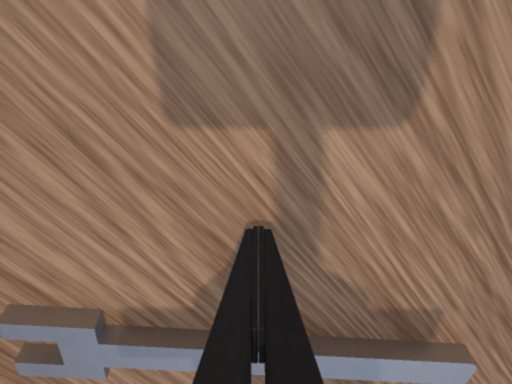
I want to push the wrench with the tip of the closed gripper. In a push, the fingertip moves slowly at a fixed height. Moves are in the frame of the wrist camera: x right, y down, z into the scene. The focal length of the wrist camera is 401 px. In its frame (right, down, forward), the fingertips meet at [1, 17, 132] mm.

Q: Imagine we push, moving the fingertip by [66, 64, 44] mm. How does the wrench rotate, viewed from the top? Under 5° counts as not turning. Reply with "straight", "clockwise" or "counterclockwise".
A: clockwise

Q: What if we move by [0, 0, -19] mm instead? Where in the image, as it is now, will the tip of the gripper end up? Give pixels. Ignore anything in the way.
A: [257, 250]

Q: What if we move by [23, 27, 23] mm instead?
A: [317, 305]
